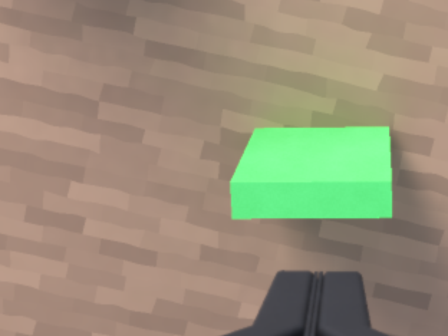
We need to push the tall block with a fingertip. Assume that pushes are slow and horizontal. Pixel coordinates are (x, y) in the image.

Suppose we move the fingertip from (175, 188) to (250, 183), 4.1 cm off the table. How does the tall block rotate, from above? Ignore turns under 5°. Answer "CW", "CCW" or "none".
none

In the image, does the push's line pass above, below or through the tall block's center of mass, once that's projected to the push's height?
Through it

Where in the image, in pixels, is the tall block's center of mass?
(317, 168)
